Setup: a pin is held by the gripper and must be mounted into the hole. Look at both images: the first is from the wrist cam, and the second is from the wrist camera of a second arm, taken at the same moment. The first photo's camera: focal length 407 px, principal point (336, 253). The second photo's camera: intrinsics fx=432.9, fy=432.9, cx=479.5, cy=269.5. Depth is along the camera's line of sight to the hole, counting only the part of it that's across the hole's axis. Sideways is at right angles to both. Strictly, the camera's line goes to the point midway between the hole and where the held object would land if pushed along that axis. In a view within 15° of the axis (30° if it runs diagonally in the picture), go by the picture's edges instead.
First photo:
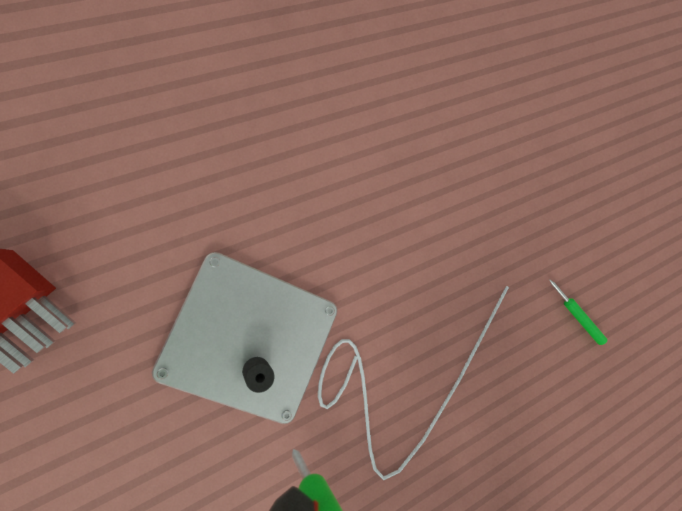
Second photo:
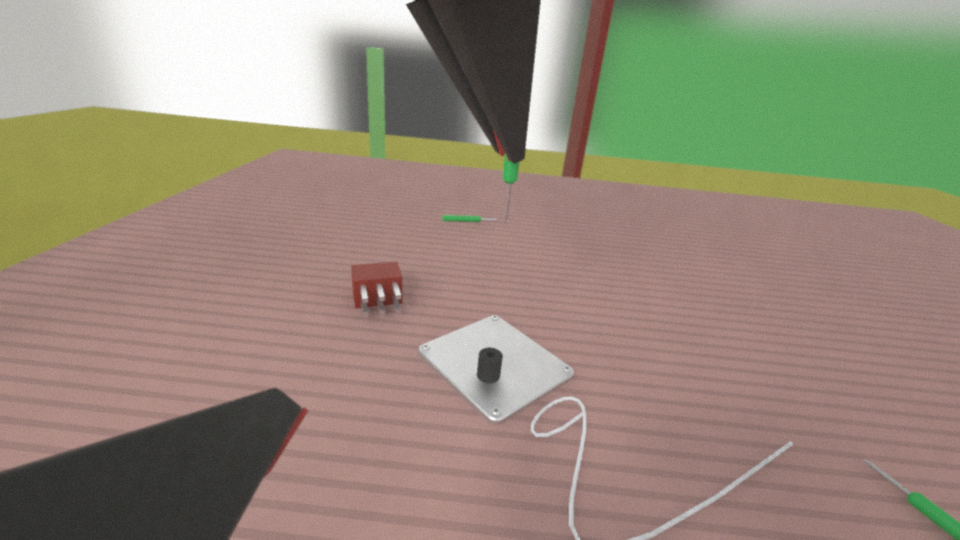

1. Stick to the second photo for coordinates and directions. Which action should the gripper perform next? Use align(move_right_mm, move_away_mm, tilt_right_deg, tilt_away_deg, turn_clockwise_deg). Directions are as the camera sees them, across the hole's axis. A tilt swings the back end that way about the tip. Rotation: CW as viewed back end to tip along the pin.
align(0.8, 0.3, 0, 0, 0)
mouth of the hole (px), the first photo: (260, 378)
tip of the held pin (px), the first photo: (293, 449)
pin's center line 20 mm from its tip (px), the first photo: (308, 481)
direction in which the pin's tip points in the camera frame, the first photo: [-0.31, 0.04, 0.95]
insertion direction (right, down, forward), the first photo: [-0.31, 0.04, 0.95]
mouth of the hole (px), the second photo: (490, 354)
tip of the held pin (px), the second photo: (504, 224)
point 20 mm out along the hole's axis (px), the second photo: (494, 327)
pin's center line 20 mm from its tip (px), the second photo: (508, 187)
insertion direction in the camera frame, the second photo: [-0.08, 0.88, 0.46]
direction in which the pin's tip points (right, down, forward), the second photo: [-0.08, 0.89, 0.46]
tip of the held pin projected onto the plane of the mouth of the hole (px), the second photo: (489, 354)
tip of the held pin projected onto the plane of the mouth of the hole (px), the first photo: (258, 379)
